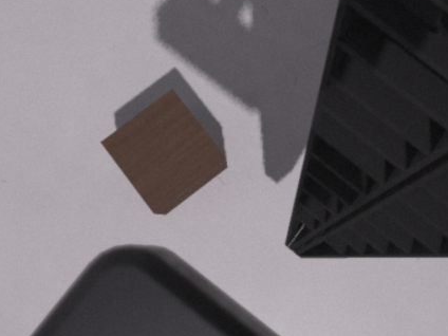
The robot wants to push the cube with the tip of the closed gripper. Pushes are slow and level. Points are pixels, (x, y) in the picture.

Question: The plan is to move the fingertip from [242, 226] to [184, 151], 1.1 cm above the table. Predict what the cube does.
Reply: It slides, and turns counterclockwise by about 50° (seen from above).
